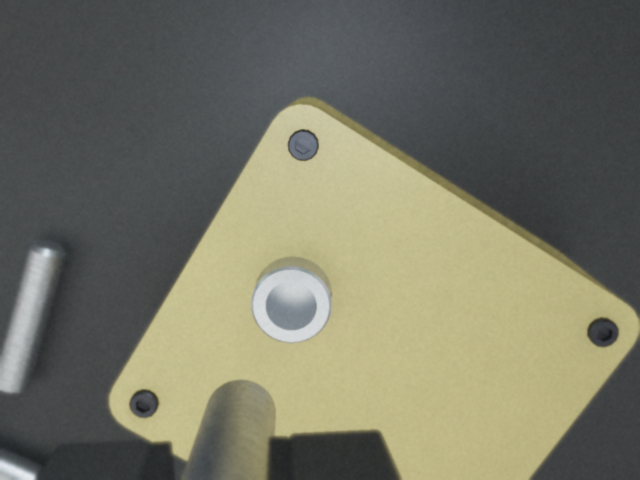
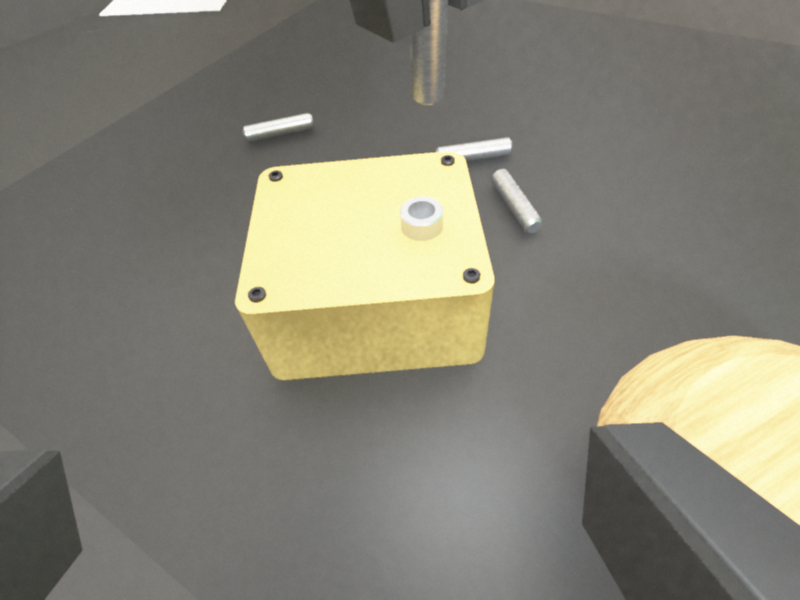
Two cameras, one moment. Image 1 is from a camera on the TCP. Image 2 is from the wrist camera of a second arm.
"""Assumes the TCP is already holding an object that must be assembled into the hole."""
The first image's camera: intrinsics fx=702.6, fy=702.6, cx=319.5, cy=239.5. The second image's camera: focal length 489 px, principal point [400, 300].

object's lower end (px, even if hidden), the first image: [241, 410]
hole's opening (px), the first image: [291, 306]
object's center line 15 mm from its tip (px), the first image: [228, 474]
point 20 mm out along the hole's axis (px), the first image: [282, 361]
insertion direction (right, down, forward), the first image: [0.01, -0.23, 0.97]
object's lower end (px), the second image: [427, 97]
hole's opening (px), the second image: [421, 209]
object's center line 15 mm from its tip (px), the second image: [428, 31]
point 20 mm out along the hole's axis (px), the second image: [419, 144]
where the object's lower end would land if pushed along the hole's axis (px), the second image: [429, 202]
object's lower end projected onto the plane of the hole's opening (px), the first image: [266, 314]
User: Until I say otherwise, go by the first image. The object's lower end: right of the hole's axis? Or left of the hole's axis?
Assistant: left
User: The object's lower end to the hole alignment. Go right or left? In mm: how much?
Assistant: right, 3.3 mm
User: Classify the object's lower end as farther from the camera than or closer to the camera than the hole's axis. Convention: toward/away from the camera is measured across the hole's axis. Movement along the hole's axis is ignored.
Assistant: farther
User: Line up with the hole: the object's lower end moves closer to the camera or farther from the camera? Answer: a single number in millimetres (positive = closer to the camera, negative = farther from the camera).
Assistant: 1.9
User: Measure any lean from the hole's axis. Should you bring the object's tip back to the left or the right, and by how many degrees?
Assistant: The right, 1.6°
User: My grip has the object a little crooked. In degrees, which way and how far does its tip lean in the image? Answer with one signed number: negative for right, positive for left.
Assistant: 1.6°
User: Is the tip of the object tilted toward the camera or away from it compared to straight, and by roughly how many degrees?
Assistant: Away from the camera, 7.3°
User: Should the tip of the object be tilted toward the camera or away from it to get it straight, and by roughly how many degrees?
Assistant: Toward the camera, 7.3°
